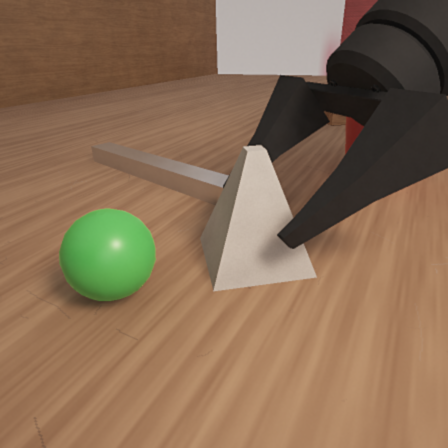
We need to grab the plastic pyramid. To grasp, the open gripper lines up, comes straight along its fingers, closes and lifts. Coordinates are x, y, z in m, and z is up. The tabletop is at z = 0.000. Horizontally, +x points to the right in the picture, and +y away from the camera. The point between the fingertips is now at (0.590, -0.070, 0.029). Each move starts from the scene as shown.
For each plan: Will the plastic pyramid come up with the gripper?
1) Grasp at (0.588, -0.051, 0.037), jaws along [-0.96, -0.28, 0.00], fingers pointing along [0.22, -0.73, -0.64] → No.
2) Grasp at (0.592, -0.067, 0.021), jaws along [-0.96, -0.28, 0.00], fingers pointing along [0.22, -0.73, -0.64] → Yes.
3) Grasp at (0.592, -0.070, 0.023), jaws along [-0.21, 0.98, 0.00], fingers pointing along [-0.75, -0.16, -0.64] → Yes.
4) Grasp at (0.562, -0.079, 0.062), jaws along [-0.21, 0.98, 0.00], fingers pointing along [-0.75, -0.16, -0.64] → No.
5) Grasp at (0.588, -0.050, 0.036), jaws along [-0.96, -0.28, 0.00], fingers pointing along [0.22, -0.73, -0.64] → No.
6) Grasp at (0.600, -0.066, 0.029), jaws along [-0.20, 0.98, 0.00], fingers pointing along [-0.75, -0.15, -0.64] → Yes.
